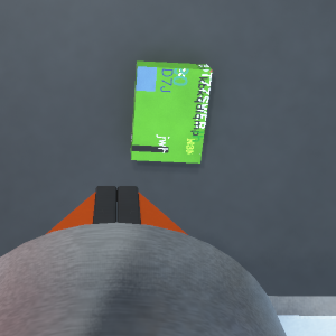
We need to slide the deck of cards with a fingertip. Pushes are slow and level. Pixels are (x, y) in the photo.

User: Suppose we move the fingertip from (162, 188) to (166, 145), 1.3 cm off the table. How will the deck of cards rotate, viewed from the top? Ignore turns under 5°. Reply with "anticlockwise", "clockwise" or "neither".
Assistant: neither
